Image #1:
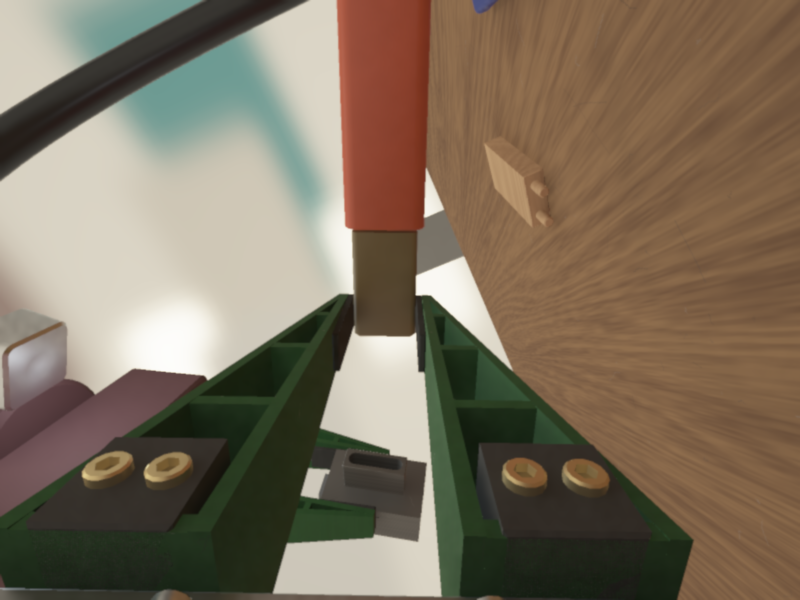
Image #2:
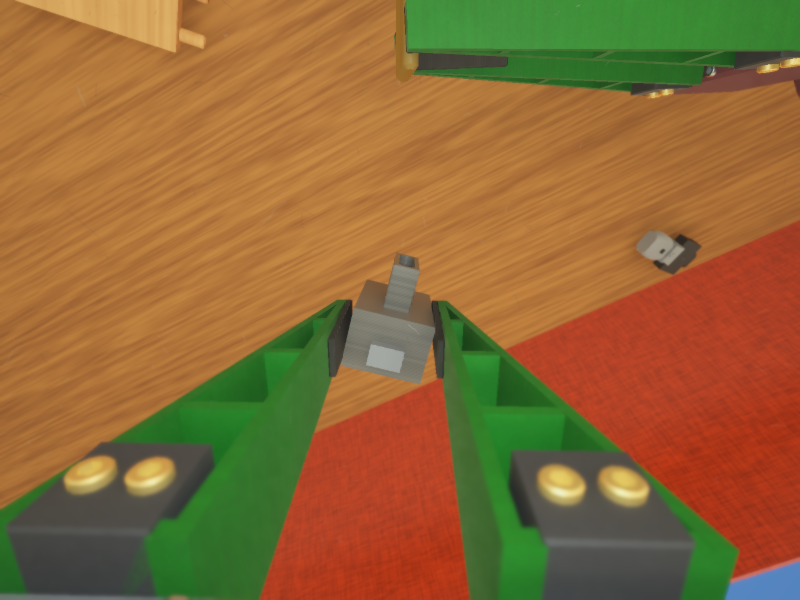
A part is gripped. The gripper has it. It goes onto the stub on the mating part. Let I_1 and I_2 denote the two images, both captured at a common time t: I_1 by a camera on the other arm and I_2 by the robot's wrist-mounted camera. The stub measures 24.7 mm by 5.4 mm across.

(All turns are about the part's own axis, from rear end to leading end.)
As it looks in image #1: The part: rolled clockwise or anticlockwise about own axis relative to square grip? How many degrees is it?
0°
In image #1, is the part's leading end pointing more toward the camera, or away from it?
toward
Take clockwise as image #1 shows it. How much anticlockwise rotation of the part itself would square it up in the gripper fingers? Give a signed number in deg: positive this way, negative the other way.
0
